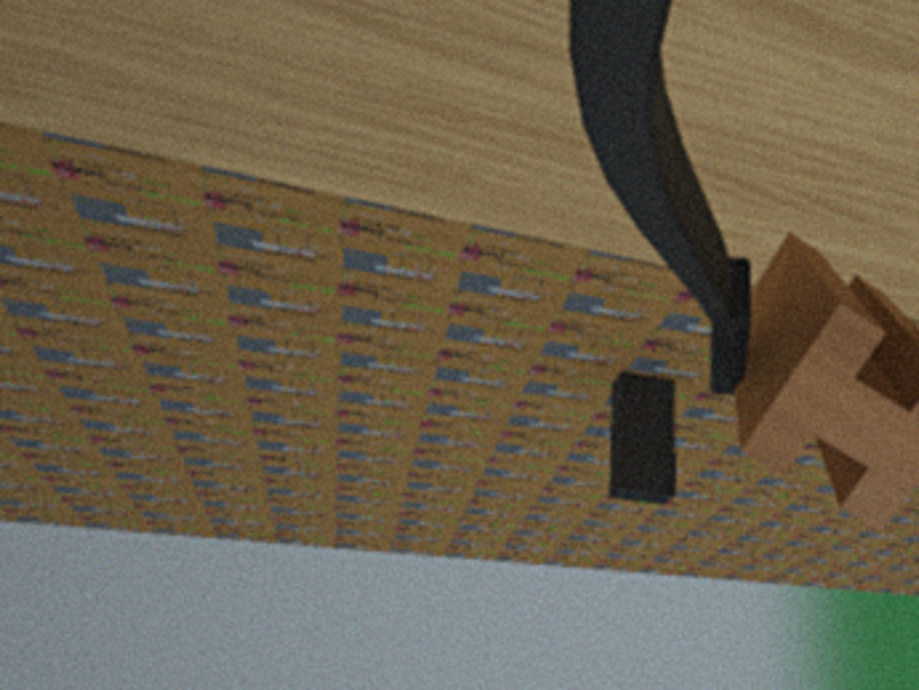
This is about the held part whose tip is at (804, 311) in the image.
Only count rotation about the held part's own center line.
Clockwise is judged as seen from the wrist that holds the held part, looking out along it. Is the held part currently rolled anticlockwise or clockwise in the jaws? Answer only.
Clockwise
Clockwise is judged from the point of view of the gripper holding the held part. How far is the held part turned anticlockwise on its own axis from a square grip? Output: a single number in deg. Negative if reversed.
-31
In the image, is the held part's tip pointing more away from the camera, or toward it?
Away
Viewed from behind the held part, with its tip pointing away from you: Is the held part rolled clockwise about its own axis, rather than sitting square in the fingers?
Yes
